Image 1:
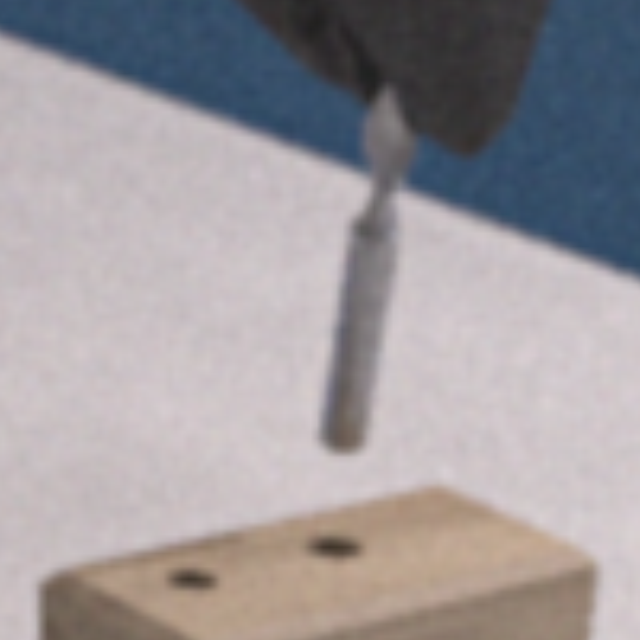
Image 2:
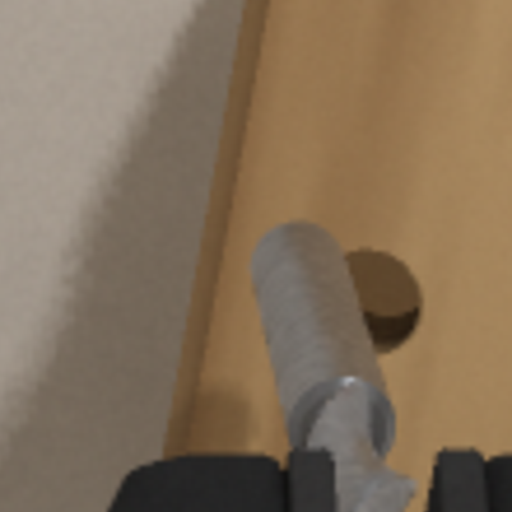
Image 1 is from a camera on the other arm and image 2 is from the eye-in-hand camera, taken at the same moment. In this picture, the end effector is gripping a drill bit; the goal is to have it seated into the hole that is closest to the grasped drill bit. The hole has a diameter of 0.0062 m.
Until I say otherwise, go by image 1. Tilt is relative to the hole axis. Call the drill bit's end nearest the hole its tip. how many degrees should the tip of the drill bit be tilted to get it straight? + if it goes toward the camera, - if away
+14°
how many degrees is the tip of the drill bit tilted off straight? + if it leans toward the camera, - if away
-14°
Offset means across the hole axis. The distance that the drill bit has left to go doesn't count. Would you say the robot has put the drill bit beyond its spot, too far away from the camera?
Yes
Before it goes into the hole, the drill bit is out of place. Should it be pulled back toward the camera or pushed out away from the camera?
Pulled back
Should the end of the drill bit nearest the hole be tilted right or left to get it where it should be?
right
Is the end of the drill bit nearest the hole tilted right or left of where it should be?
left
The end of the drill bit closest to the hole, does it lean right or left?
It leans left.
